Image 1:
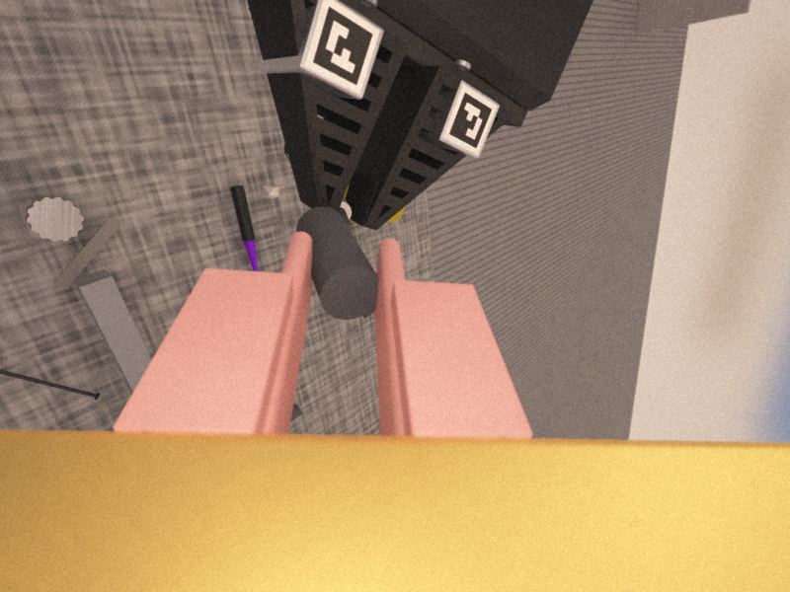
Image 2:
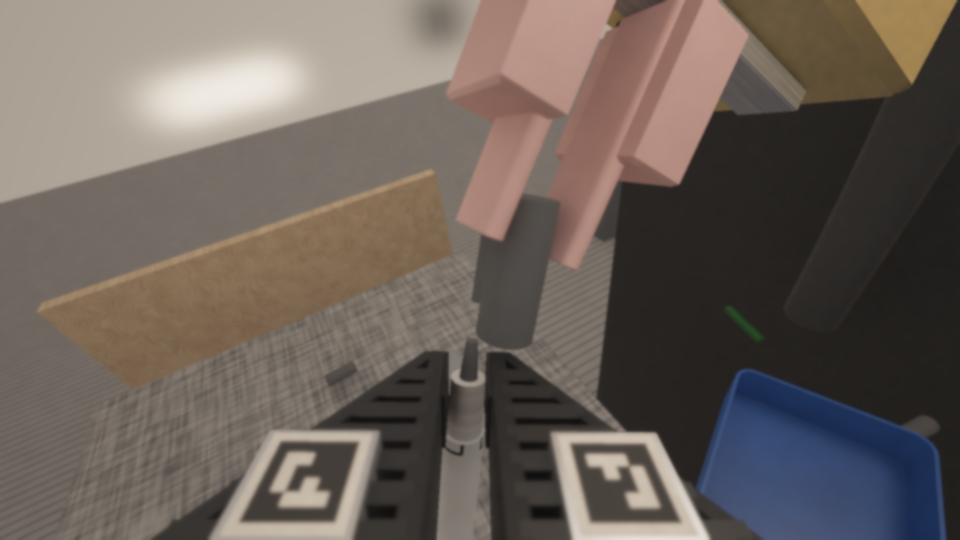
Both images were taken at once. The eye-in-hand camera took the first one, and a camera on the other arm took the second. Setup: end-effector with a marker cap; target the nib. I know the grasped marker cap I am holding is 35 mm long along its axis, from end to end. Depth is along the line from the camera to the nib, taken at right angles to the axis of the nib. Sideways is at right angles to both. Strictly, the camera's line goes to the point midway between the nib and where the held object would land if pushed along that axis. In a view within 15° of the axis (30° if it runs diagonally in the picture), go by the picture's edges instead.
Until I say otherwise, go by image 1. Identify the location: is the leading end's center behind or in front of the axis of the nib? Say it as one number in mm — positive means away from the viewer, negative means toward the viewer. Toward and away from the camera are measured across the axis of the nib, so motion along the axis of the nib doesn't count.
-4.6
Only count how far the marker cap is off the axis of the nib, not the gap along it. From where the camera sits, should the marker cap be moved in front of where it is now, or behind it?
behind
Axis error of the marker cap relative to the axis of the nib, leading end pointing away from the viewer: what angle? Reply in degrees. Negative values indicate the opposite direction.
3
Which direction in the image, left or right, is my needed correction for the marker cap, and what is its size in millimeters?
Right, 7.1 mm
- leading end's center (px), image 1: [321, 229]
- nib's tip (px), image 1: [347, 228]
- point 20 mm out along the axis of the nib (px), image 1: [369, 261]
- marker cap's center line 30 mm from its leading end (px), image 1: [345, 282]
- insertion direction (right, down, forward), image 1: [-0.37, -0.57, 0.73]
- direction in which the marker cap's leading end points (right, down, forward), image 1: [-0.33, -0.55, 0.77]
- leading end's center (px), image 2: [503, 336]
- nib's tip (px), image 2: [471, 340]
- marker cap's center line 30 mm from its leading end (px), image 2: [524, 219]
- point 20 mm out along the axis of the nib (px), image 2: [479, 262]
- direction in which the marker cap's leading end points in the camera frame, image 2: [-0.15, 0.95, 0.28]
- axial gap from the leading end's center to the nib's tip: 0.6 mm
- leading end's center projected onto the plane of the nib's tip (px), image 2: [503, 338]
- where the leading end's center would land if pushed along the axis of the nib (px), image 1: [320, 228]
